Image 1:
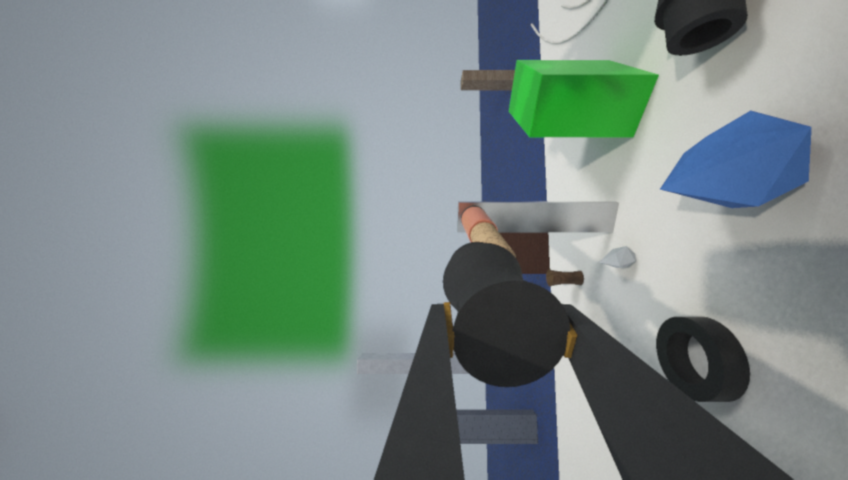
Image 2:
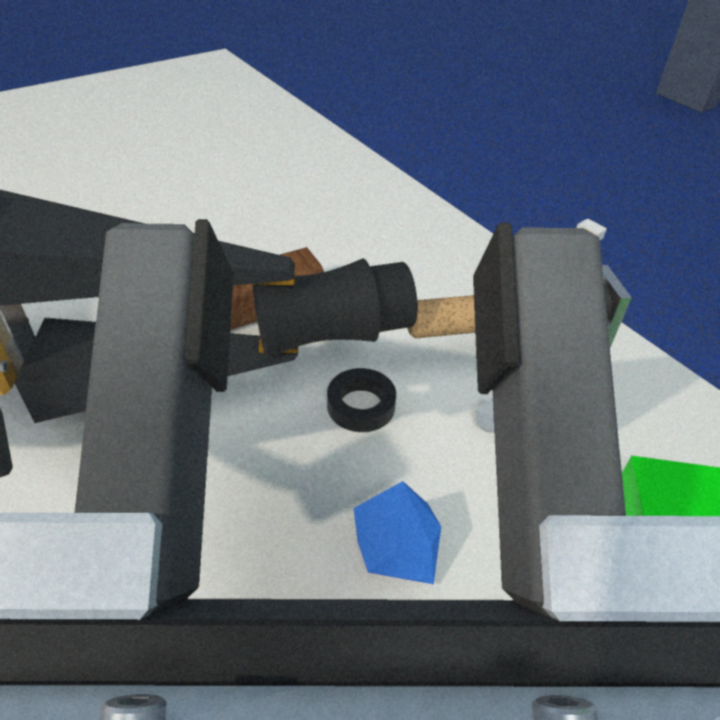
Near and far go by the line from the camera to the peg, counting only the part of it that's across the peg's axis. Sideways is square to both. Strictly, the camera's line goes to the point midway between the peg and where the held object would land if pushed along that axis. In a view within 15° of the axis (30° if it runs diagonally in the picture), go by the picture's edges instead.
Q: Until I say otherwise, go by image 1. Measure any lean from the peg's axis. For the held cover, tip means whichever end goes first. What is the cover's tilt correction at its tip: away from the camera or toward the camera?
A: The tip needs 4.7° toward the camera.
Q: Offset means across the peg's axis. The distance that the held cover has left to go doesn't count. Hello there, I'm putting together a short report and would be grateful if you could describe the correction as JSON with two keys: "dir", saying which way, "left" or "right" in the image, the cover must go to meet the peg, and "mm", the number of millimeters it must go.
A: {"dir": "right", "mm": 12.5}
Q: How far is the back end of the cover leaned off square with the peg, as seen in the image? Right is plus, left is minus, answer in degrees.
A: 2.5°
